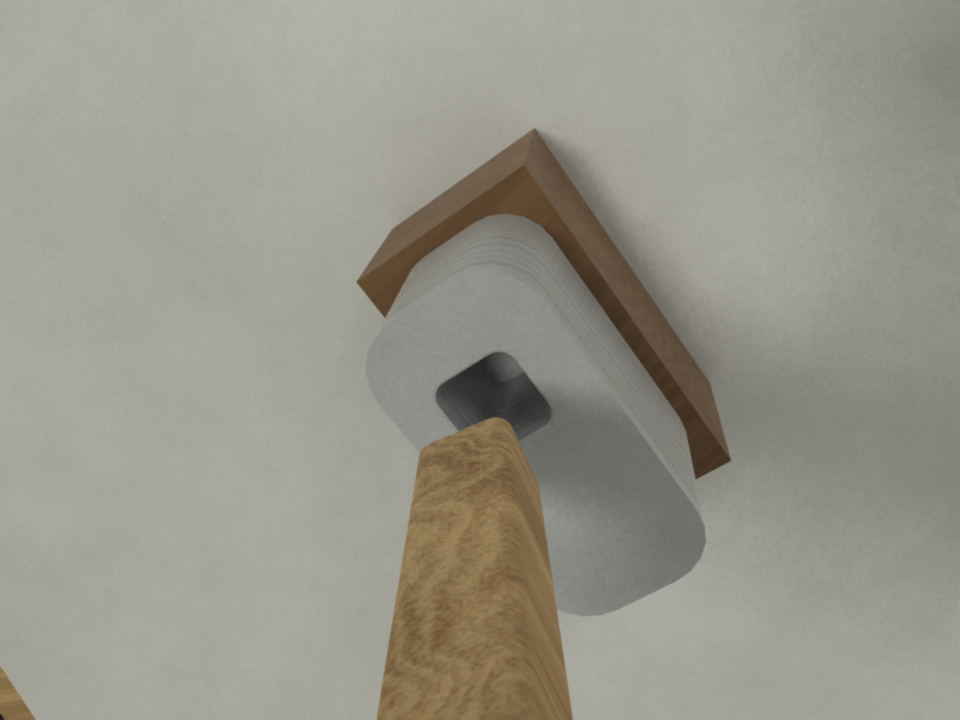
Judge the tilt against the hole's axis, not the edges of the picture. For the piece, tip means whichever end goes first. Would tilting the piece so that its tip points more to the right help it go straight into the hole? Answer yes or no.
yes
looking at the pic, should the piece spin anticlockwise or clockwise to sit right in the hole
anticlockwise
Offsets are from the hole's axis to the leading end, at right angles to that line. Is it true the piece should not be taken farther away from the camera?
Yes
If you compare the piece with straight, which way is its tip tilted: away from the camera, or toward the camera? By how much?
Away from the camera, 9 degrees
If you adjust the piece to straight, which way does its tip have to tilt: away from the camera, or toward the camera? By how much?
Toward the camera, 9 degrees
